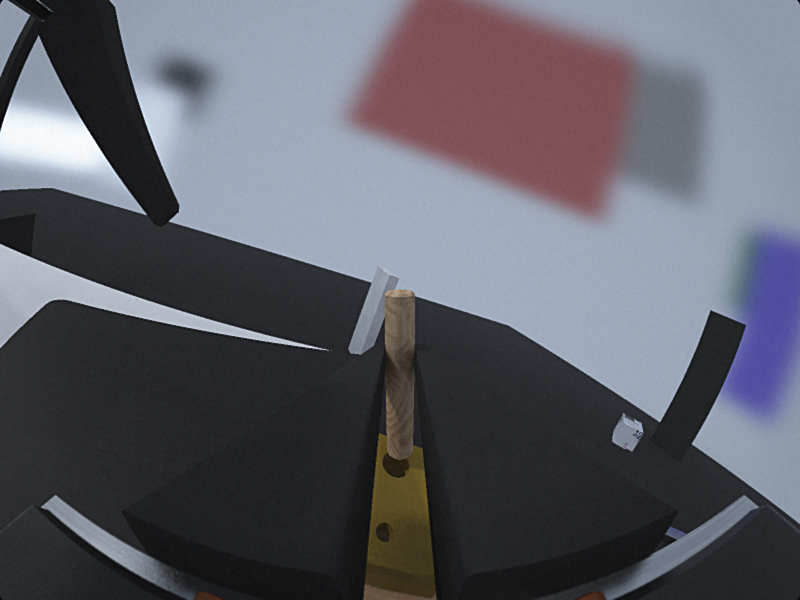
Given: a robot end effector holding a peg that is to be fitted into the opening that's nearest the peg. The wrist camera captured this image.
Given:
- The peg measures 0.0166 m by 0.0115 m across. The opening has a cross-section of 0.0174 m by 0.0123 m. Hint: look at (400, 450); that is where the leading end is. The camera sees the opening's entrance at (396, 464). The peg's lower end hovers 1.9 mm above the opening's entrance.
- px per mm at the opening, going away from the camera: 1.4
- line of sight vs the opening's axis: 51.6°
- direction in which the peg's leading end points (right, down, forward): [0.00, 0.99, 0.15]
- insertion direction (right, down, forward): [-0.35, 0.92, 0.18]
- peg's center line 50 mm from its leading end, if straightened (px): (445, 354)
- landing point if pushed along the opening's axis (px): (398, 452)
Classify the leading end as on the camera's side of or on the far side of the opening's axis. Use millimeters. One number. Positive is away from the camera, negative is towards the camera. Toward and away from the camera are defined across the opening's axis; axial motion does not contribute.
8.4
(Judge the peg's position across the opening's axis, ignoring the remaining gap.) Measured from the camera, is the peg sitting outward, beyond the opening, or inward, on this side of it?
Outward
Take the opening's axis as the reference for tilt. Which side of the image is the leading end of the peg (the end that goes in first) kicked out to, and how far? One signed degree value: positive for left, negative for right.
-20.6°
